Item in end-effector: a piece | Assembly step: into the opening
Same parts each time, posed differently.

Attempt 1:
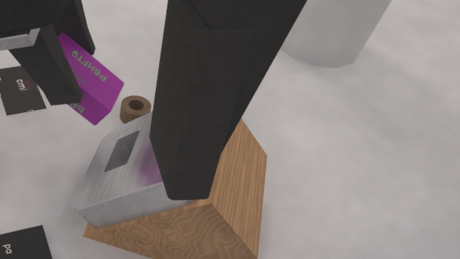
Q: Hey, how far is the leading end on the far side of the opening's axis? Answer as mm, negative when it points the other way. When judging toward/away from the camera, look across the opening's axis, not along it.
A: 15.9
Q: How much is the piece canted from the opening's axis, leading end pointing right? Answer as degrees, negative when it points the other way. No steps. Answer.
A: 10
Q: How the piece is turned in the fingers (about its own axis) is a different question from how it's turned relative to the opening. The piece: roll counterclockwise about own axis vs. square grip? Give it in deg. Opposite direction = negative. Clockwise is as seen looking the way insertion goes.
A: 2
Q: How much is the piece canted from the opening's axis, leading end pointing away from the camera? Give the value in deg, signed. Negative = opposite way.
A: -9
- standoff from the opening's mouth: 20.3 mm

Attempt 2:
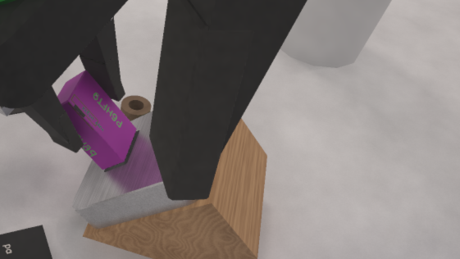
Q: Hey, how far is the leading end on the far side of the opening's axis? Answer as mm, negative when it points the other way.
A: 0.2
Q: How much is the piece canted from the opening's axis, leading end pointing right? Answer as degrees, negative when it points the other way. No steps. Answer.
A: 0
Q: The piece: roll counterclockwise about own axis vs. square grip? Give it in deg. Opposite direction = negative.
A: 27
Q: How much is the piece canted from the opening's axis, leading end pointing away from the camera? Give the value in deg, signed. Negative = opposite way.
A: 0
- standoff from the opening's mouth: 1.3 mm

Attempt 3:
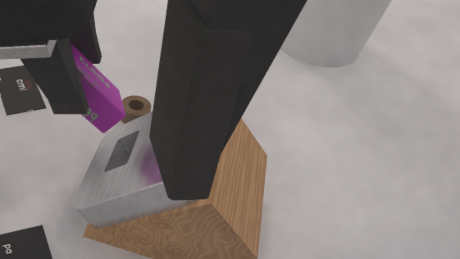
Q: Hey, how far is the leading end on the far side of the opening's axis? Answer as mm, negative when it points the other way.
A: 11.1
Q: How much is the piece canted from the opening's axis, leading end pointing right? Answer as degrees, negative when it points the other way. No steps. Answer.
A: 6
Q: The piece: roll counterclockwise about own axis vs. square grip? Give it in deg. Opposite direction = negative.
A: 22
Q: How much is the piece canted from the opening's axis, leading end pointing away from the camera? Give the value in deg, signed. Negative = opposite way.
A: 10
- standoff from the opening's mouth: 18.0 mm

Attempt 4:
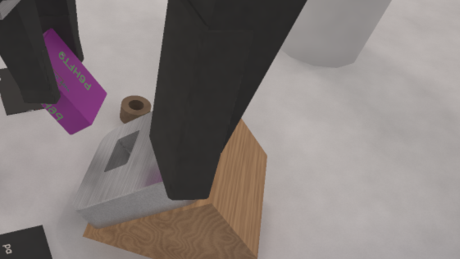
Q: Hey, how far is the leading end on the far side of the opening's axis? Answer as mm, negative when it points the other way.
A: 0.0
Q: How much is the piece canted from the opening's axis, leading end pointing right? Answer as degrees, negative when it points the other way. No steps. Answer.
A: 0
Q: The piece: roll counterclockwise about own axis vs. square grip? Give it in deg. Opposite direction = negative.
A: 0
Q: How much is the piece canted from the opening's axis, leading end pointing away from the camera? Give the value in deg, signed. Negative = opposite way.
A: 0
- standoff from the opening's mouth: 29.3 mm

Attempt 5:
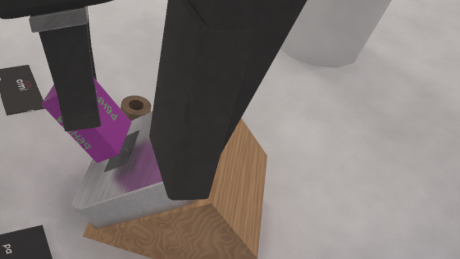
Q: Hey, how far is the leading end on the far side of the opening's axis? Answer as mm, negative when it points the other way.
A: 0.1
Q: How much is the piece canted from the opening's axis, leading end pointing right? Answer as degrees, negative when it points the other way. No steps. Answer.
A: 0
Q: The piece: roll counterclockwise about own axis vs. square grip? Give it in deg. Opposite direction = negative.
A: -25
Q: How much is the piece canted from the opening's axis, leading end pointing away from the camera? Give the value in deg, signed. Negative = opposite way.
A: 0
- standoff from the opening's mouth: 6.6 mm

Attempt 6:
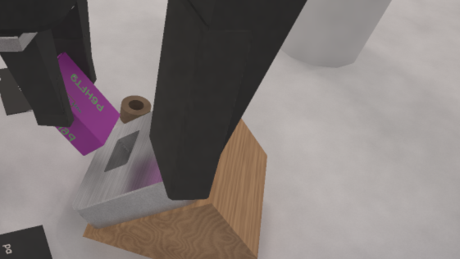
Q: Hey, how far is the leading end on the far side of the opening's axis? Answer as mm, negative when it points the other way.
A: -4.7
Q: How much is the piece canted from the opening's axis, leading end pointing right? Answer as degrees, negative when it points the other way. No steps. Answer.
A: 1
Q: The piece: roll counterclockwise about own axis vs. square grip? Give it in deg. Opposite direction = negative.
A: 0
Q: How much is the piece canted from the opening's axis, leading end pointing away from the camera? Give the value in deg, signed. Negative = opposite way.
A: -5
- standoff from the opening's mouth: 16.9 mm

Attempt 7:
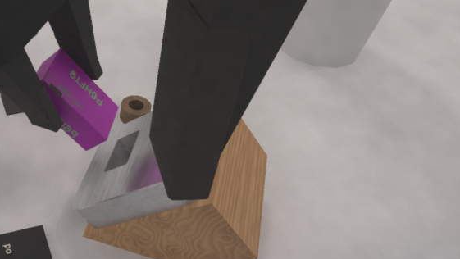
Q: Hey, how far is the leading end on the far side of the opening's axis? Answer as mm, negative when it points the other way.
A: -0.2
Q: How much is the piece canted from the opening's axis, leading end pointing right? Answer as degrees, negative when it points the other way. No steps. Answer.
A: 4
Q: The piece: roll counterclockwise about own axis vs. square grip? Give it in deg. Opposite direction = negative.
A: 22
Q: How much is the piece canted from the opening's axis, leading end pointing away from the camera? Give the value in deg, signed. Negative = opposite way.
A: 1
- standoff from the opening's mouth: 17.8 mm

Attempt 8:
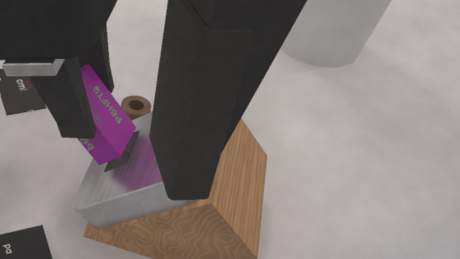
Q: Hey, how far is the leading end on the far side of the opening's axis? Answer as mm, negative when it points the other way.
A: 0.2
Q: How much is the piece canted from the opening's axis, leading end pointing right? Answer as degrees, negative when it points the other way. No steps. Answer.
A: -3
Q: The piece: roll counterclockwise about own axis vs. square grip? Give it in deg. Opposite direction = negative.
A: 0
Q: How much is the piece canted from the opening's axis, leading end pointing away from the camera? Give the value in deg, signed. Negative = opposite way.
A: -4
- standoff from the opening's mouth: 3.6 mm
